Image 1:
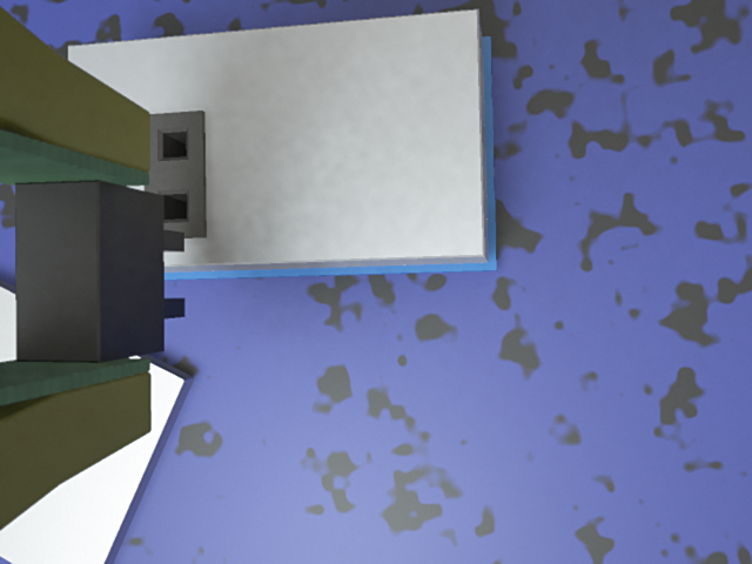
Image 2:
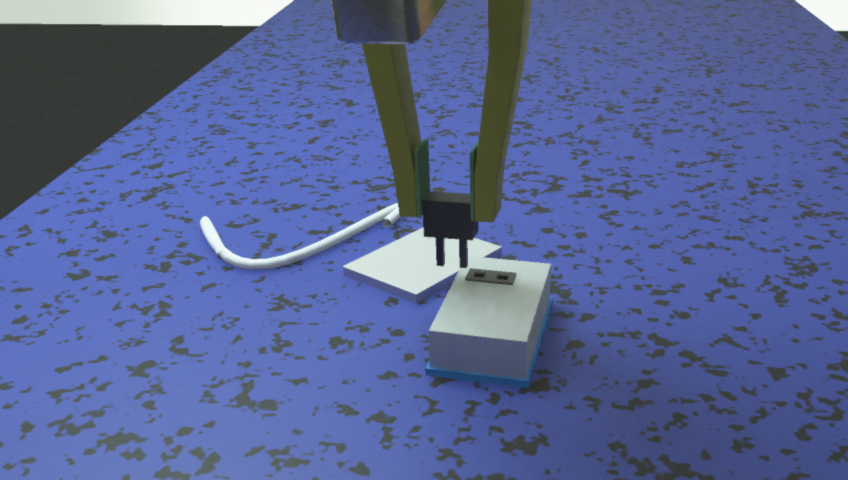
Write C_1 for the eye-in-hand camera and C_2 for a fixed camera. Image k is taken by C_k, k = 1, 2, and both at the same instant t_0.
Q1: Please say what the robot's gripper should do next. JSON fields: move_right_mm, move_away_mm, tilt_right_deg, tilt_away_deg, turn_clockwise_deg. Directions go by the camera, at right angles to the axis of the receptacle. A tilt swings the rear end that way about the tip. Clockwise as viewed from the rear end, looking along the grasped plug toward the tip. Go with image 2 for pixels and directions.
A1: {"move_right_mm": 19.5, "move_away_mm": -1.6, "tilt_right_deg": 1, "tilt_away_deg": -1, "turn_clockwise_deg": -1}
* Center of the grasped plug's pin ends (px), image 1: (175, 274)
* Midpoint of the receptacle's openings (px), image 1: (173, 175)
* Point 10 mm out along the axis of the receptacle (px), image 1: (149, 165)
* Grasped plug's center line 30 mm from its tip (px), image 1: (84, 272)
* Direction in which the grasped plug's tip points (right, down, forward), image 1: [0.20, 0.00, 0.98]
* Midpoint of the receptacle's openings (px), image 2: (490, 275)
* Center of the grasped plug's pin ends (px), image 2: (452, 265)
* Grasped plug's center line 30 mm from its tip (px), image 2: (450, 210)
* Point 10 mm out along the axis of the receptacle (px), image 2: (491, 257)
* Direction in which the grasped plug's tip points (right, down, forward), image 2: [0.04, 0.92, 0.39]
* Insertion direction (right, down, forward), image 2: [0.02, 0.91, 0.41]
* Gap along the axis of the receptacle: 4.6 mm
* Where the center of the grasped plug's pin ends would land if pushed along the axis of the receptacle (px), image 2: (452, 273)
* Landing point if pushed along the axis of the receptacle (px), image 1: (186, 275)
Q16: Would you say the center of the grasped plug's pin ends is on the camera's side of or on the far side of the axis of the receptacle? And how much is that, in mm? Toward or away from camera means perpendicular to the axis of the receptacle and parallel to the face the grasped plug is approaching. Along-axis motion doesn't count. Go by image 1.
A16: Camera's side, 7.3 mm
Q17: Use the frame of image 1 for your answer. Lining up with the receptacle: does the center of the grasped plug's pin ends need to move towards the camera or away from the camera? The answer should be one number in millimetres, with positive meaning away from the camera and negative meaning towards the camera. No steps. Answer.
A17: 7.3
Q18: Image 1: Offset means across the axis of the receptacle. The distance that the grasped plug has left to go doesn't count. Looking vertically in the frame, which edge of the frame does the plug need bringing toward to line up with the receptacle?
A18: The top edge
